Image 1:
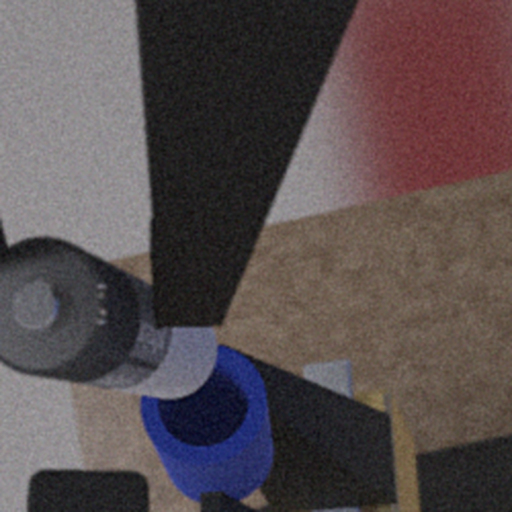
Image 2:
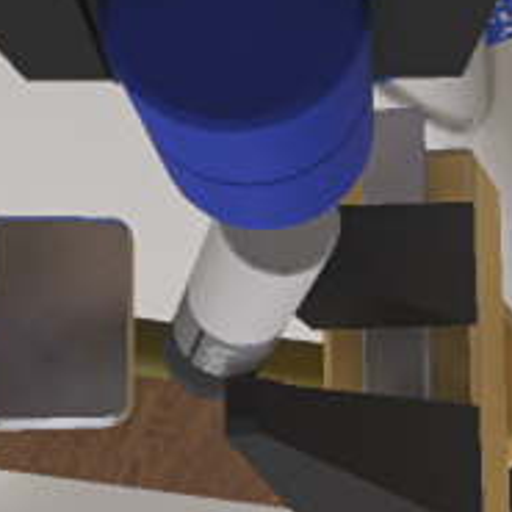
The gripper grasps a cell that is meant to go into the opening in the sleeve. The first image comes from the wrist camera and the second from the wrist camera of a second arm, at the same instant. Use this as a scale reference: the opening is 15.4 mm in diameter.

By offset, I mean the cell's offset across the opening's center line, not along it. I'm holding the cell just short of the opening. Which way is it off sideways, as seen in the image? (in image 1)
Left.

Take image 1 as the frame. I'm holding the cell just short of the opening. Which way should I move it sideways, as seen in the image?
Right.

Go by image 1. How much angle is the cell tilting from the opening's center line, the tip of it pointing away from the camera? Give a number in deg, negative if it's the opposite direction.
13

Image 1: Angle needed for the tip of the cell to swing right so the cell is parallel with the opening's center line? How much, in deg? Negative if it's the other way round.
-13

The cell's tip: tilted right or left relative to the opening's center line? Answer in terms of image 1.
Right
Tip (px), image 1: (169, 349)
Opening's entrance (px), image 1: (203, 403)
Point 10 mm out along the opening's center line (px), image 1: (197, 383)
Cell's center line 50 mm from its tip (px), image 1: (38, 305)
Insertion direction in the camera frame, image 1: [0.10, 0.29, 0.95]
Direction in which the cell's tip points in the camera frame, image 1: [0.23, 0.02, 0.97]
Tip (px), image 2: (280, 217)
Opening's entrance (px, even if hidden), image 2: (265, 125)
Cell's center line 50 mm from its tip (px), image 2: (212, 353)
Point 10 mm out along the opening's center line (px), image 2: (273, 155)
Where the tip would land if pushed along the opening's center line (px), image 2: (259, 147)
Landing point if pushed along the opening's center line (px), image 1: (189, 407)

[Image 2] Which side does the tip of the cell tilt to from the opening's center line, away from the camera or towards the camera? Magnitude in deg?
Away, 4°

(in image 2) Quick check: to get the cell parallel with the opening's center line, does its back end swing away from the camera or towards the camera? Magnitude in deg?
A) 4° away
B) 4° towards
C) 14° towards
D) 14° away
A
